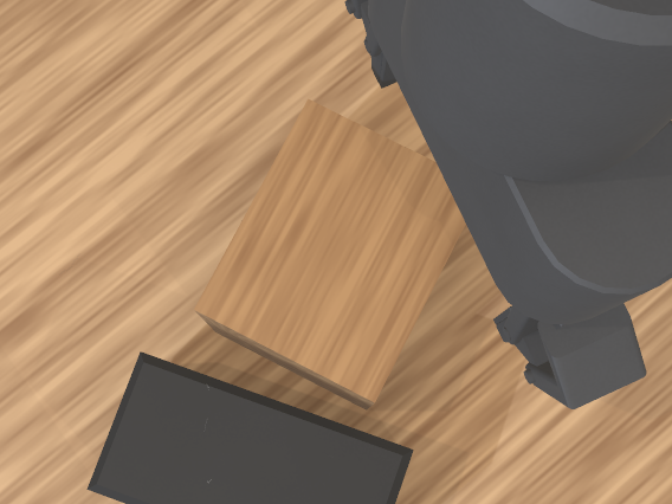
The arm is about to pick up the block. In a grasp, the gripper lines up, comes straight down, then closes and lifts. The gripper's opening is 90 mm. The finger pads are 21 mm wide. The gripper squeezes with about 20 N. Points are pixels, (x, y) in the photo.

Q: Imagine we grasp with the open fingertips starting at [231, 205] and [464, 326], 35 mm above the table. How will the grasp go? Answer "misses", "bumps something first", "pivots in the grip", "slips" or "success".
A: success
